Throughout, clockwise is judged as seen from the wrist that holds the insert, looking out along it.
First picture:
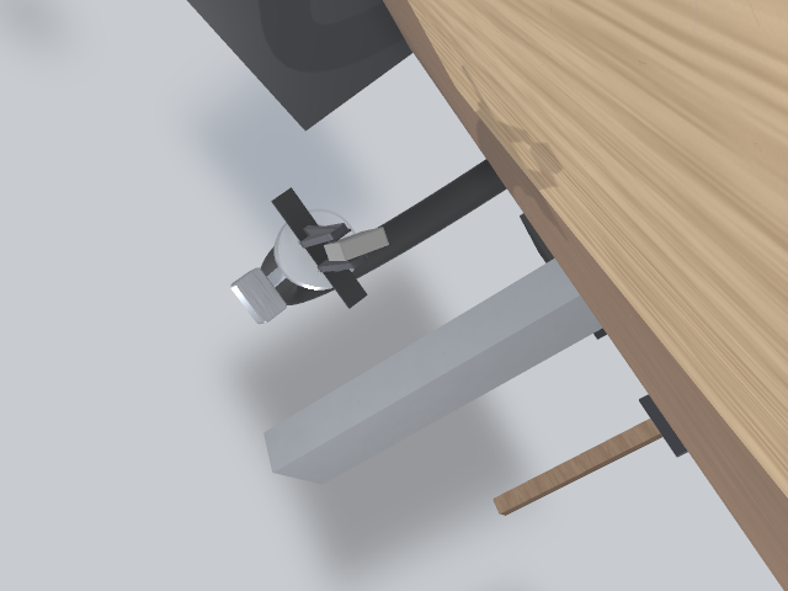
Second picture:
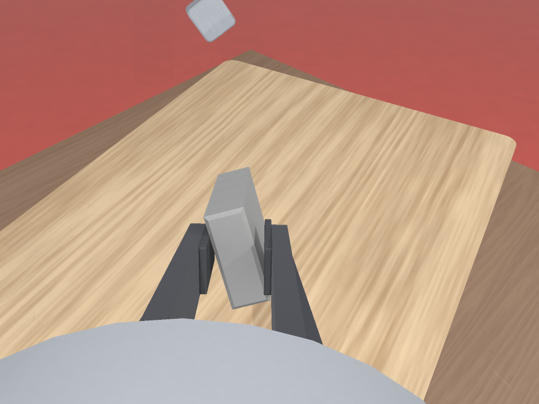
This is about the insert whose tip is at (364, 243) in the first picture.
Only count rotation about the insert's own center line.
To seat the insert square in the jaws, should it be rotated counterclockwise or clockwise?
clockwise
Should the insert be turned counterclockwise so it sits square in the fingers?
no
